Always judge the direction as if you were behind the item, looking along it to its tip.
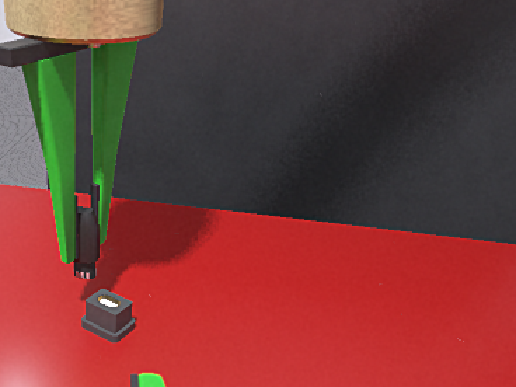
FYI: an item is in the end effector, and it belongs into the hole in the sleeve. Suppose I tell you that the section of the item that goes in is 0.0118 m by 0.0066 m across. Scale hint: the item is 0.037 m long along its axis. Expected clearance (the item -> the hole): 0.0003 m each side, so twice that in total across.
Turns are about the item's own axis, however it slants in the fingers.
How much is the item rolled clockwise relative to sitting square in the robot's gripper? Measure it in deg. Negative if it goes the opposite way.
-23
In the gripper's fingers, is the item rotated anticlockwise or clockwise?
Anticlockwise
